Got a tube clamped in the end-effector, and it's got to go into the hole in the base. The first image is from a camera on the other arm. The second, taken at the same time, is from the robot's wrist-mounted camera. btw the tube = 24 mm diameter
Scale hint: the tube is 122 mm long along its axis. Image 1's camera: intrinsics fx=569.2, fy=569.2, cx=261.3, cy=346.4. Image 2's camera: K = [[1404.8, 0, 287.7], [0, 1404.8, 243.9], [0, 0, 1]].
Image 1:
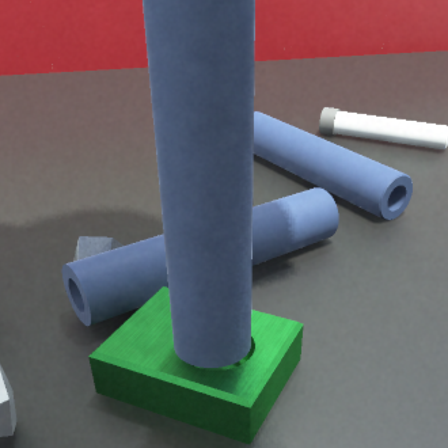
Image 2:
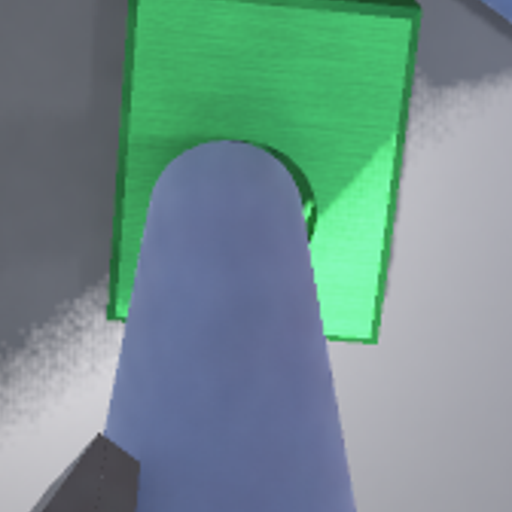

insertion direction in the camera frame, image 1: [-0.02, 0.78, 0.62]
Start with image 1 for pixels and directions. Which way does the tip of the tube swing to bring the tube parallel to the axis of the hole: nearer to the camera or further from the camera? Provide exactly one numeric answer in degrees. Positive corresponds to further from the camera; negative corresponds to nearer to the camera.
1
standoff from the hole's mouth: 2.3 mm
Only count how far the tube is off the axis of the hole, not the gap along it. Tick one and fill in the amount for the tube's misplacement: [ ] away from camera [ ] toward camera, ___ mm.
Toward camera, 1.8 mm
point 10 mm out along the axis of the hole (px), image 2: (239, 234)
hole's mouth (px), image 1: (217, 345)
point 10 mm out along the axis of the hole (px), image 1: (216, 319)
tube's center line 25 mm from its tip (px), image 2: (225, 267)
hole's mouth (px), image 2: (240, 215)
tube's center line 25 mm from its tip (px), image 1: (209, 273)
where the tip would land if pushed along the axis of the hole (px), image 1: (212, 349)
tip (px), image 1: (212, 343)
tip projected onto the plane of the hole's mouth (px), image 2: (226, 211)
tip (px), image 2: (225, 215)
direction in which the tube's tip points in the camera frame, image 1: [-0.02, 0.79, 0.61]
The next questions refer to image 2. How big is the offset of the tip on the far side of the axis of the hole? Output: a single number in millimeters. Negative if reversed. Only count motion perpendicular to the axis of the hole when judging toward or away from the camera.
-0.5
